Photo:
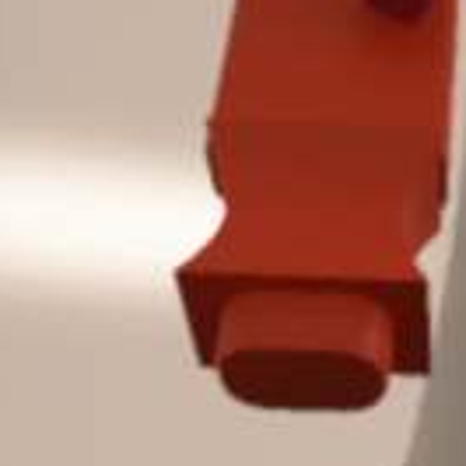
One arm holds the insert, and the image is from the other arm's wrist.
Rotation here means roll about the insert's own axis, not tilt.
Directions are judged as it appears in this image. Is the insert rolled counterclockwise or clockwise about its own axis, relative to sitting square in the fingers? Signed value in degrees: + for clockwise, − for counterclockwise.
-27
